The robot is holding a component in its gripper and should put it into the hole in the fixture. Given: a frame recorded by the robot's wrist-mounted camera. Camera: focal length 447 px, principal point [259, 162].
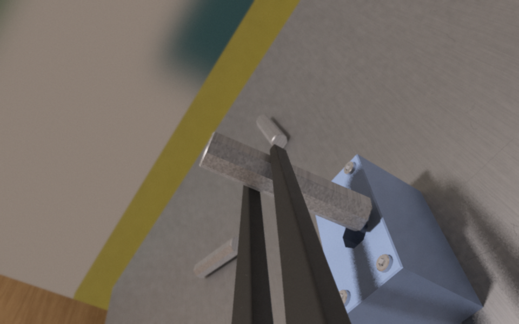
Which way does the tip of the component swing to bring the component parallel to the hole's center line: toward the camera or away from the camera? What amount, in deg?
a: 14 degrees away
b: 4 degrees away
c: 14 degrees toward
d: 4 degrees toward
a
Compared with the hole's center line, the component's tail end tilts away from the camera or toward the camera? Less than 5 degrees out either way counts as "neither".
Away
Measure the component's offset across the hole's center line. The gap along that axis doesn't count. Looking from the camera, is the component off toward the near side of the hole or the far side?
Near side
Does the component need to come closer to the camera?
No.
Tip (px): [363, 215]
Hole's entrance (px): [354, 231]
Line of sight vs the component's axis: 68 degrees
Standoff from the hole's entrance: 3 mm
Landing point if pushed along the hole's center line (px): [369, 218]
